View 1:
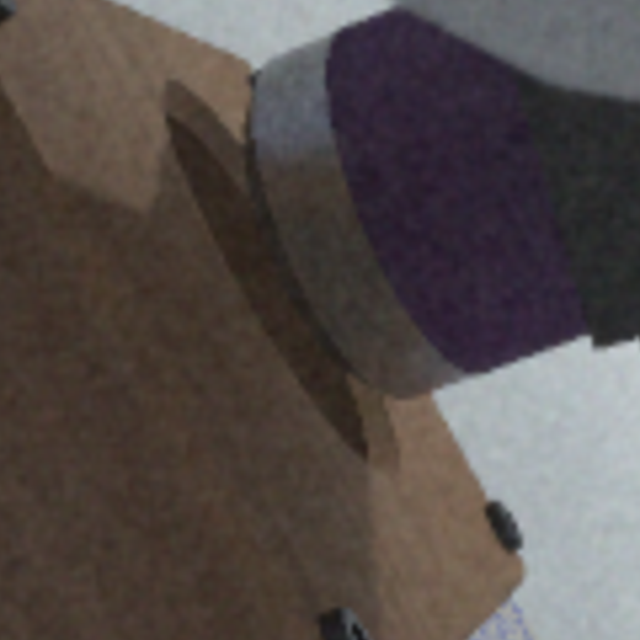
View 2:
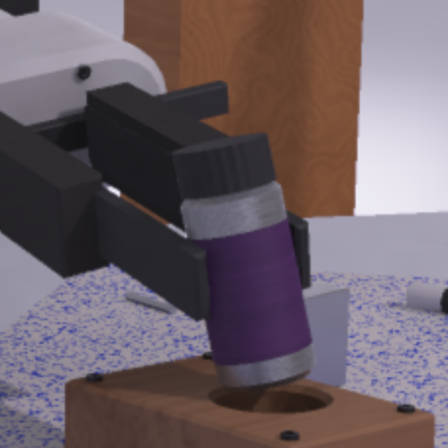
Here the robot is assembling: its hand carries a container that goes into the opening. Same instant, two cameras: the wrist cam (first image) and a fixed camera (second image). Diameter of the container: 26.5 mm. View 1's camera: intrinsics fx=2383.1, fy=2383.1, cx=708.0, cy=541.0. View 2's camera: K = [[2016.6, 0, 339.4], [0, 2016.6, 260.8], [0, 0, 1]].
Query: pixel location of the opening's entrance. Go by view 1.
x=285, y=279
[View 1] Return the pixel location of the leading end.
x=323, y=238
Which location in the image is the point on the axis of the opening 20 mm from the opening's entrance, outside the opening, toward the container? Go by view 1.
x=521, y=149
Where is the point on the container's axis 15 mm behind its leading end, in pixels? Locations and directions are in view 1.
x=507, y=166
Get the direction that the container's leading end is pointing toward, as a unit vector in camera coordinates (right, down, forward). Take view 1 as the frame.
[-0.92, 0.31, 0.25]
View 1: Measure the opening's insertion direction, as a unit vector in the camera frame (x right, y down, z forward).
[-0.88, 0.47, 0.08]
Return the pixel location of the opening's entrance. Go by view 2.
x=270, y=397
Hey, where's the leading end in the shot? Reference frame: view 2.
x=268, y=379
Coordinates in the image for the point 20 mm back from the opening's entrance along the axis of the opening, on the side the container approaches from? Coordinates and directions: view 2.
x=273, y=323
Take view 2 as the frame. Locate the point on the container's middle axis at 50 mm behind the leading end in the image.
x=230, y=194
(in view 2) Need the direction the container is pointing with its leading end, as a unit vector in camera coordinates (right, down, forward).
[0.19, 0.97, 0.16]
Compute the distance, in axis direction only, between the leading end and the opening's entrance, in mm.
4.3 mm
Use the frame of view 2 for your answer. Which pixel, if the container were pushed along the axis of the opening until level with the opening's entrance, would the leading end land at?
x=268, y=395
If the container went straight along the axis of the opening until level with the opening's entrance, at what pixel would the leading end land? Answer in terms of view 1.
x=272, y=266
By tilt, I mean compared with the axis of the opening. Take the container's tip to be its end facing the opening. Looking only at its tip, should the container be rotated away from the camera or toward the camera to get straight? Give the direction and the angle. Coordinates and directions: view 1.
Toward the camera, 11°
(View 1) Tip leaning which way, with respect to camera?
Away from the camera.
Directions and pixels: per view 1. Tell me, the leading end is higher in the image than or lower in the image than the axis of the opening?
higher
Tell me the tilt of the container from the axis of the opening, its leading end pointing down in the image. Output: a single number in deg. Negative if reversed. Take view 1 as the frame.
-7
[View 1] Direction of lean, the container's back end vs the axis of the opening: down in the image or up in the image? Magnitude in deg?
down, 7 deg
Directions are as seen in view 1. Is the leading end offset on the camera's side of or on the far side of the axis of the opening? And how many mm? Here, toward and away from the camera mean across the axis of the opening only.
camera's side, 1.9 mm
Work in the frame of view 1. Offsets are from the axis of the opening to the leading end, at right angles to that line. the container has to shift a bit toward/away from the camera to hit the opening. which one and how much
away, 1.9 mm
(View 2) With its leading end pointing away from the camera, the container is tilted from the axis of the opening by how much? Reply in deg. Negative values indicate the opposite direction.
-2
